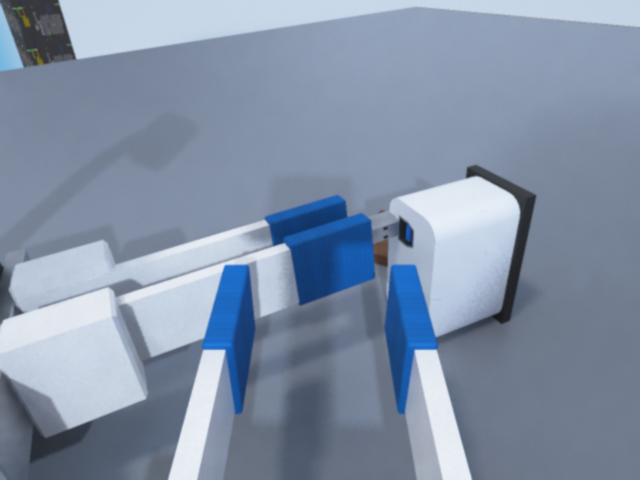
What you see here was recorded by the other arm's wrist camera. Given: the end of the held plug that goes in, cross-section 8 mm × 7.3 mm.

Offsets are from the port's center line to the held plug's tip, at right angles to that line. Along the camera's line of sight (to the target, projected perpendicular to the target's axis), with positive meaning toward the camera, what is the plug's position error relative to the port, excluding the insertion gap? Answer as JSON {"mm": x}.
{"mm": -5.8}

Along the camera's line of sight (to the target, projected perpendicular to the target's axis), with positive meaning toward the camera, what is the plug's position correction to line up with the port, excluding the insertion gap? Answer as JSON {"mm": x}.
{"mm": 5.8}

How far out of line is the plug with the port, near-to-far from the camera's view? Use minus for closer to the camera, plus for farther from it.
+5.8 mm

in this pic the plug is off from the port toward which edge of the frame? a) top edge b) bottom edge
a

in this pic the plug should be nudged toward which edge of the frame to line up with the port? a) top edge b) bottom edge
b

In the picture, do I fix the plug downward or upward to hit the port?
Fix it downward in the picture.
